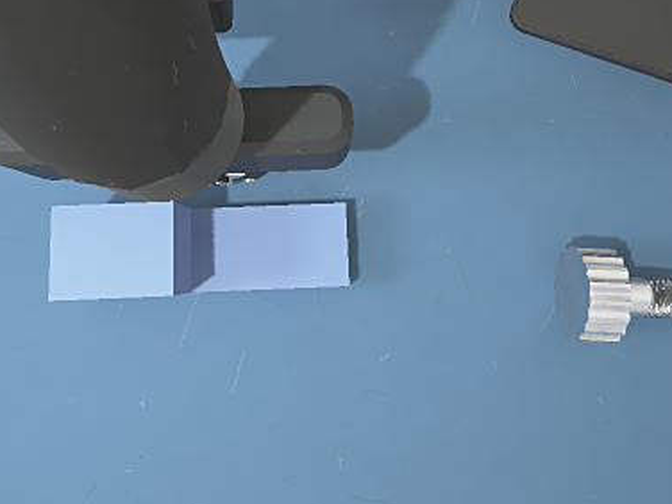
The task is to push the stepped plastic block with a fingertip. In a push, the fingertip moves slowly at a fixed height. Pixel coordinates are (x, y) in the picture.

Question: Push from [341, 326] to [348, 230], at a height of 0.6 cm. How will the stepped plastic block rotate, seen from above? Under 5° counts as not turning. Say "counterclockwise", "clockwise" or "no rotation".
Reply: counterclockwise
